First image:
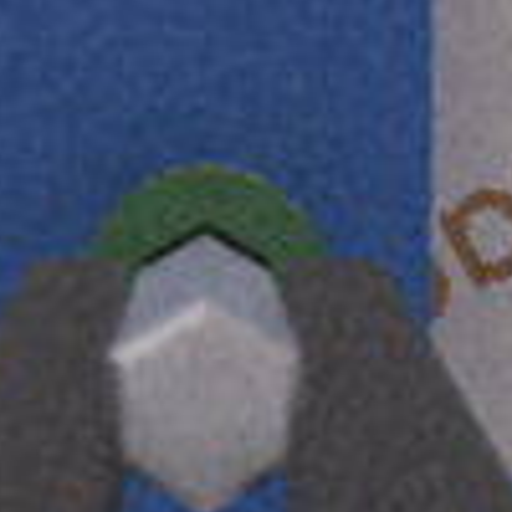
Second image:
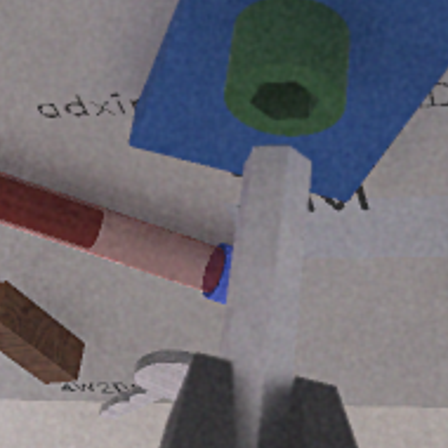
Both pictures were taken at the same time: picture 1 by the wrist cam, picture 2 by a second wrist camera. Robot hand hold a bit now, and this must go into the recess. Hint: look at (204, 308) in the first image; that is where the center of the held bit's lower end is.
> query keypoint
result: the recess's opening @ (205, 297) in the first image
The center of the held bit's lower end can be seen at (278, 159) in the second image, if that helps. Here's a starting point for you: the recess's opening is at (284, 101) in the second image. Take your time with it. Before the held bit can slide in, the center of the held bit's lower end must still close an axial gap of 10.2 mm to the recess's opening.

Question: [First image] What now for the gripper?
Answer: It's lined up and straight, so push it straight in.
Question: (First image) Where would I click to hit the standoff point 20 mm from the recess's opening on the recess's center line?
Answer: (203, 322)
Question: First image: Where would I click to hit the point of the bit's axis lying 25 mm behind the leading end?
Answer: (204, 345)
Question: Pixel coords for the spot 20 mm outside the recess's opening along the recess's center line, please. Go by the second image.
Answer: (271, 220)
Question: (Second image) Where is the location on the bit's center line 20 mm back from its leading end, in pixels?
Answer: (263, 288)
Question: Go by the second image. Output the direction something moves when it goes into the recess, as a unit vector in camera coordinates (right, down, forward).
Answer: [0.12, -0.77, 0.62]
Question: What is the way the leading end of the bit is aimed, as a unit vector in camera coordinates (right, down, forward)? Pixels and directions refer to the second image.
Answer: [0.13, -0.77, 0.62]
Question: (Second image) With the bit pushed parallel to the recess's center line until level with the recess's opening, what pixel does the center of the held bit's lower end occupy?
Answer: (284, 101)
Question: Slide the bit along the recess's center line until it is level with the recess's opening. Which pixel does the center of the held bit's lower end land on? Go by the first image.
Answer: (205, 296)
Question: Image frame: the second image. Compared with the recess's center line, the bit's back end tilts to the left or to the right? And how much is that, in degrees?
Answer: 0°
